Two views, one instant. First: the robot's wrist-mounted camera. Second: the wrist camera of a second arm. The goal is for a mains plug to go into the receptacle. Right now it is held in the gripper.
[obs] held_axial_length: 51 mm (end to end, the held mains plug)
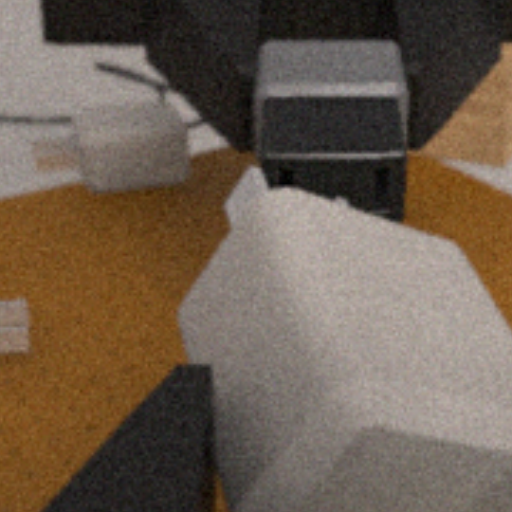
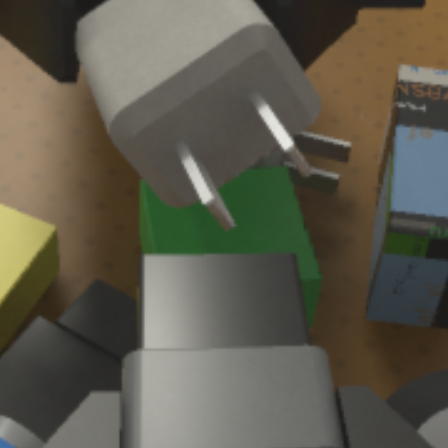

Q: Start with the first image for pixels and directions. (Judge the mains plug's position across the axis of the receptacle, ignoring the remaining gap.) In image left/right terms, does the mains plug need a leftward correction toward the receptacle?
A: No
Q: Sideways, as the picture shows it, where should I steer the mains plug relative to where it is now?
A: Further right
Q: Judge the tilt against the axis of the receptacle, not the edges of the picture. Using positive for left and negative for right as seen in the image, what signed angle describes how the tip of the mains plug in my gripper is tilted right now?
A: 14°
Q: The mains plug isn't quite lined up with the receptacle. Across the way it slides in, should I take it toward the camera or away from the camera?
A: away
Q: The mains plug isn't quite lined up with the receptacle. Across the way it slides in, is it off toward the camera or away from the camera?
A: toward
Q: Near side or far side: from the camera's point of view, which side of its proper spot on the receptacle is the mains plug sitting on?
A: Near side
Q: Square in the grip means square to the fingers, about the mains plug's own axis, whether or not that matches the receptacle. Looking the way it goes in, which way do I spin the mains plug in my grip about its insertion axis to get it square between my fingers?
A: Counterclockwise
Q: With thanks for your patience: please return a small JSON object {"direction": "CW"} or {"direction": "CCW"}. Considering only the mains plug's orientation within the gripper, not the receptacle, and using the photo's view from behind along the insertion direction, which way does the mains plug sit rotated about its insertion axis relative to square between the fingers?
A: {"direction": "CW"}
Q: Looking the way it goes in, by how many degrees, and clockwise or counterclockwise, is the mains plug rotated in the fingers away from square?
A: It's rotated 32° clockwise away from square.
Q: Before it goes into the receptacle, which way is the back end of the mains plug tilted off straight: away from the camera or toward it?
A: The back end is tilted 2° away from the camera.
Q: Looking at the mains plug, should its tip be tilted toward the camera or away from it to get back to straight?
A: away
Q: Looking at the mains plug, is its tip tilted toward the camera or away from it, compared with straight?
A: toward
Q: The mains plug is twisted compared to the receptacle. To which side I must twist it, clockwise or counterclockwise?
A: Counterclockwise
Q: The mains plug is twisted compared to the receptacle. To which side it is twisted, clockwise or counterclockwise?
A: Clockwise
